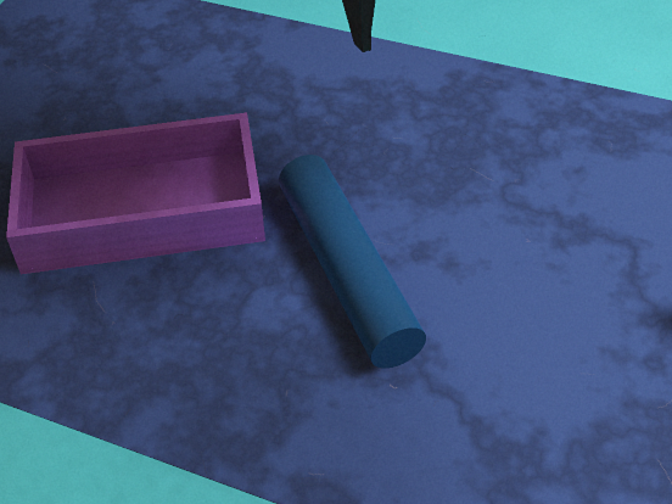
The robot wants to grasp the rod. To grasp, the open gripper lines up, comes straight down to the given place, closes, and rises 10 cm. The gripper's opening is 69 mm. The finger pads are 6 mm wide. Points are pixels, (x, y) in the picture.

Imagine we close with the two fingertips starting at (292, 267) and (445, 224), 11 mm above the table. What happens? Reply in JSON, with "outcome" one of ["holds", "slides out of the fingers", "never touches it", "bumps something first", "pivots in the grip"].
{"outcome": "holds"}
